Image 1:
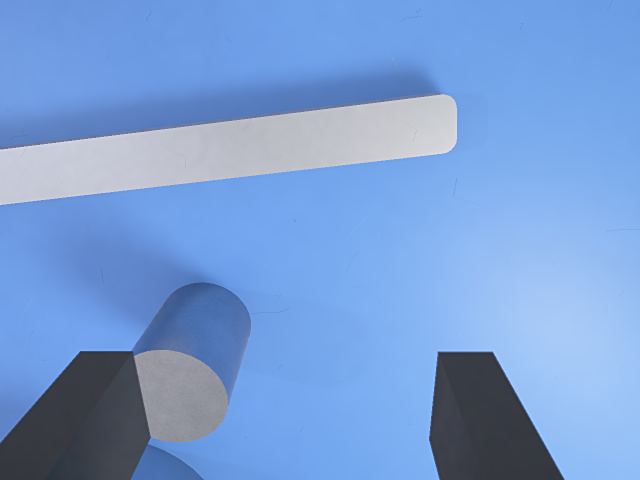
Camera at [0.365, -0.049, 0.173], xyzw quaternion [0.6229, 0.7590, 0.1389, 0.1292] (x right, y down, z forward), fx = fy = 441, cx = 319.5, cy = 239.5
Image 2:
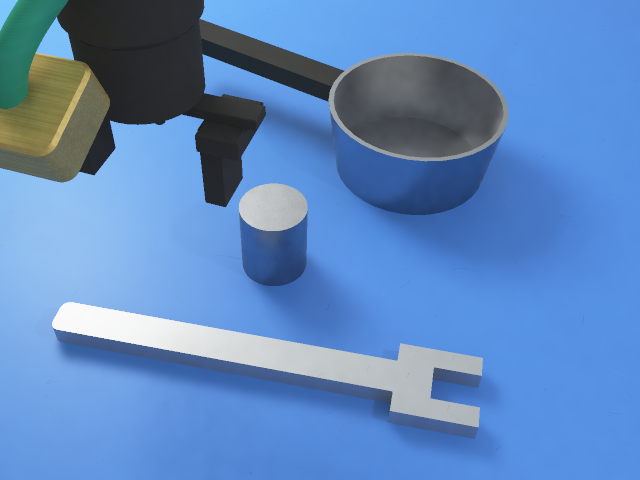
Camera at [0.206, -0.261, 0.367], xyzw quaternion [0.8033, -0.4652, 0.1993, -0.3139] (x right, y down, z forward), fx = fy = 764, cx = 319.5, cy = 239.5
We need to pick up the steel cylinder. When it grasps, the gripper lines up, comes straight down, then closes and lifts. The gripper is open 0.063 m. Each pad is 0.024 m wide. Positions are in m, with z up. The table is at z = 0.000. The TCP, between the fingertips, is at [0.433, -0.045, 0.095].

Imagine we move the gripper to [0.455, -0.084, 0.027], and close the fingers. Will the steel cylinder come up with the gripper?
No.

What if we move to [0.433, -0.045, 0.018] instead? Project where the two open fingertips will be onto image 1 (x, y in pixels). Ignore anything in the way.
[224, 252] and [389, 251]

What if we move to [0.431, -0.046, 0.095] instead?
[144, 385] and [432, 386]

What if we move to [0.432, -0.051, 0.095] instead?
[122, 383] and [409, 384]

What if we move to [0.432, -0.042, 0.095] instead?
[158, 389] and [445, 390]

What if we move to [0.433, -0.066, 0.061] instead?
[119, 297] and [335, 297]

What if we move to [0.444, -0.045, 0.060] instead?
[188, 339] and [396, 339]

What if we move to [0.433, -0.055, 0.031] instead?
[188, 261] and [365, 261]
